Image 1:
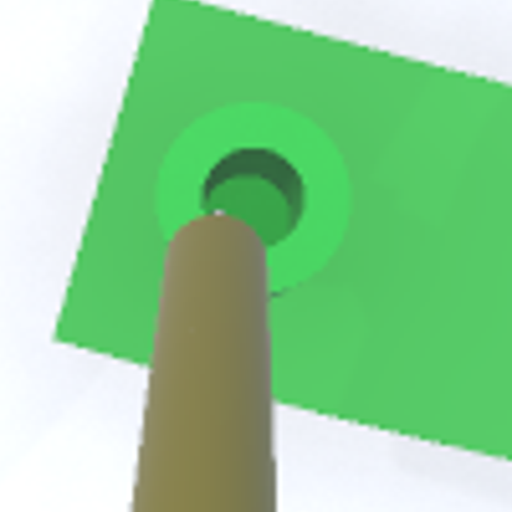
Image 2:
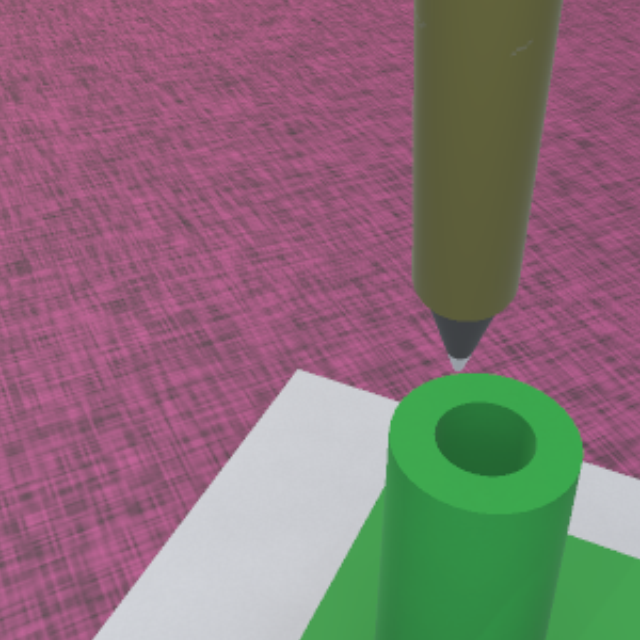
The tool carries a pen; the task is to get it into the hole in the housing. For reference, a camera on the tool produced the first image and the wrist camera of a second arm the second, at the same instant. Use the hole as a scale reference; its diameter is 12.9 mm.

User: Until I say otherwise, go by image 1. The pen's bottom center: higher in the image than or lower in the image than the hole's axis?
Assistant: Lower

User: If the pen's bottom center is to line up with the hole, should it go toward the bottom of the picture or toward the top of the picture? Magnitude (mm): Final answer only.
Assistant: 3 mm up

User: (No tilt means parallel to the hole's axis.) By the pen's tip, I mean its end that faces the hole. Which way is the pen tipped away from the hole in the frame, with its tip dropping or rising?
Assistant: rising

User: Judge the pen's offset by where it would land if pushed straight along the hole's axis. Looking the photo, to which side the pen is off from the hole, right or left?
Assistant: Left

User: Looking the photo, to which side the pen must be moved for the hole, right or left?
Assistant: Right

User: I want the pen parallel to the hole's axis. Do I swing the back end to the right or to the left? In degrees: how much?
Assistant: 1.1 degrees right

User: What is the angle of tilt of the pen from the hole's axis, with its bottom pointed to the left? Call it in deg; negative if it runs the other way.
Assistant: -1.1

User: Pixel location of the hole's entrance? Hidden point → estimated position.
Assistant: [253, 198]

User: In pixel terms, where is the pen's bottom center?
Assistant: [218, 213]

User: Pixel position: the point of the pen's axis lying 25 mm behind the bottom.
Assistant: [215, 280]

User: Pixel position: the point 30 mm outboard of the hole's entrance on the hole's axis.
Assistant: [260, 177]

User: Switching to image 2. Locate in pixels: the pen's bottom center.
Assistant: [458, 367]

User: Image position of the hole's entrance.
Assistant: [485, 437]

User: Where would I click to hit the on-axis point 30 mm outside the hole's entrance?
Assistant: [512, 238]

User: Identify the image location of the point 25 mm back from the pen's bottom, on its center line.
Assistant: [468, 239]

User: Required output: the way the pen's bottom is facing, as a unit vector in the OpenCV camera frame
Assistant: [0.02, 0.64, 0.77]

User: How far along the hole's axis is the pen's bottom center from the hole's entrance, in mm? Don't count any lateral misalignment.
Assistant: 13 mm

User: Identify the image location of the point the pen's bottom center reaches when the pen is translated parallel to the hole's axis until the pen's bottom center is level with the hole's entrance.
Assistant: [448, 449]

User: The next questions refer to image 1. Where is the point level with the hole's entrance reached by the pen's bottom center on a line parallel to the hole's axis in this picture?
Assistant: [217, 221]

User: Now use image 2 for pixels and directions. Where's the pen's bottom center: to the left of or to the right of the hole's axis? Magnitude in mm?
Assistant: 4 mm left

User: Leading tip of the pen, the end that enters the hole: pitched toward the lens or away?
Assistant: Away

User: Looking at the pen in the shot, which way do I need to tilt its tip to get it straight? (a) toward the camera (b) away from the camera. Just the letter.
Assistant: a
